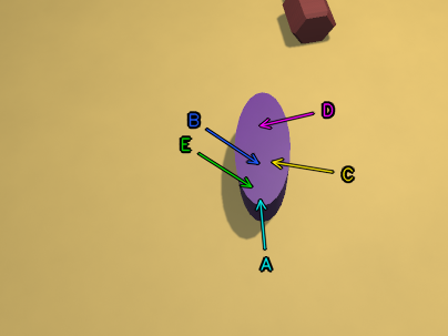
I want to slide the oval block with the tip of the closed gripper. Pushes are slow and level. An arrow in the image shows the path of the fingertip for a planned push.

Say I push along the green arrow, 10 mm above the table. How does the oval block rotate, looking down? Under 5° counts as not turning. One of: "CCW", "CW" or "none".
CCW
